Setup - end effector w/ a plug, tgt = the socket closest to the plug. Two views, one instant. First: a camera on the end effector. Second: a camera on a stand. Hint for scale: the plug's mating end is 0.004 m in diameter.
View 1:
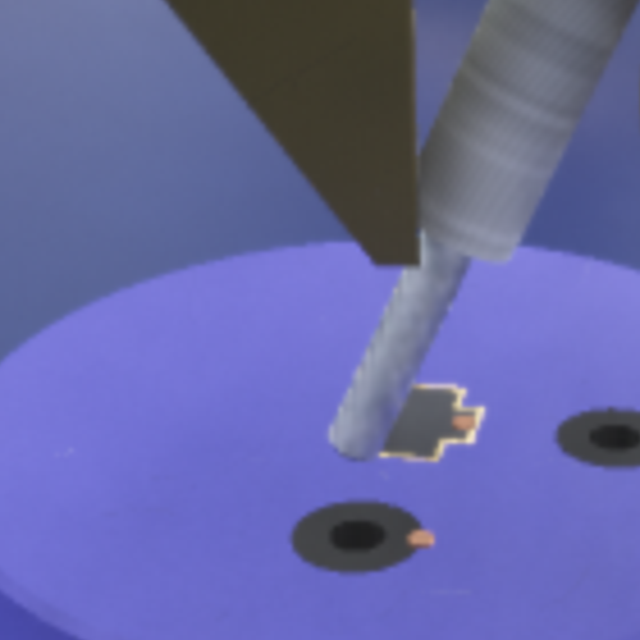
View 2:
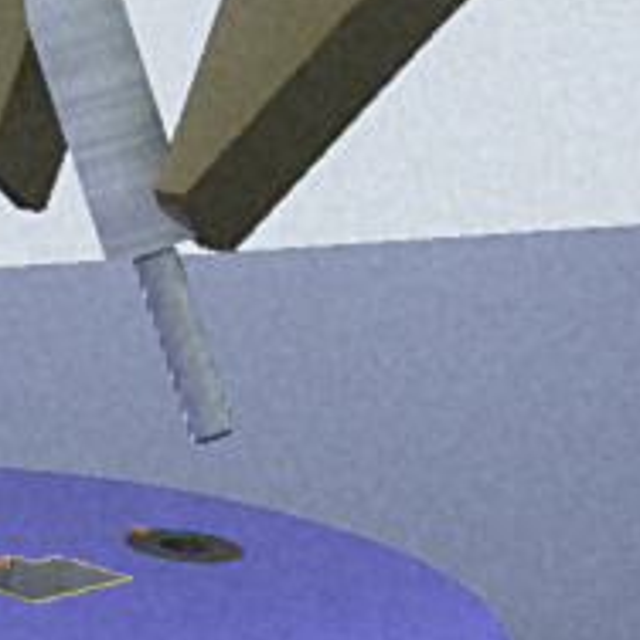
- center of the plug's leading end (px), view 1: (349, 451)
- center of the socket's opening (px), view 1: (357, 536)
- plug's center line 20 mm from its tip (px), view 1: (467, 202)
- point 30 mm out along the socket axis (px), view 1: (335, 153)
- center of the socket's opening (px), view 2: (184, 546)
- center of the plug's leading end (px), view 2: (214, 438)
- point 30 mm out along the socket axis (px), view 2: (231, 221)
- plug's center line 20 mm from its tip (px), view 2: (146, 227)
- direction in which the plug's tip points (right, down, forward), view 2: [0.27, 0.95, 0.13]
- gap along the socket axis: 9.4 mm
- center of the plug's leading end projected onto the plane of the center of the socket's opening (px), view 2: (200, 539)
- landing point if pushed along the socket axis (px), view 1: (356, 559)

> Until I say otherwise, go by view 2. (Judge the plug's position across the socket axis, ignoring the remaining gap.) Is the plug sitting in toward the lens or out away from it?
out

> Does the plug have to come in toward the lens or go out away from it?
in

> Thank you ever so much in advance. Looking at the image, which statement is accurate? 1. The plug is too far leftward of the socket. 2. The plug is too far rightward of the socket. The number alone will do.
2

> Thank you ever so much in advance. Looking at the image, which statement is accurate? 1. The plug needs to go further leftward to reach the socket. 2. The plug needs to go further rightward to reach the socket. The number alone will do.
1

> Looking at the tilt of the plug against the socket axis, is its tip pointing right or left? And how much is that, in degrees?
right, 25.1°

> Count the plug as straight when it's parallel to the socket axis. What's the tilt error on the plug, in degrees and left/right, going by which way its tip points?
25.1° right

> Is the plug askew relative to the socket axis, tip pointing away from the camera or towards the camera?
towards

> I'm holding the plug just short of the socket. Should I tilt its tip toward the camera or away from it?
Away from the camera.
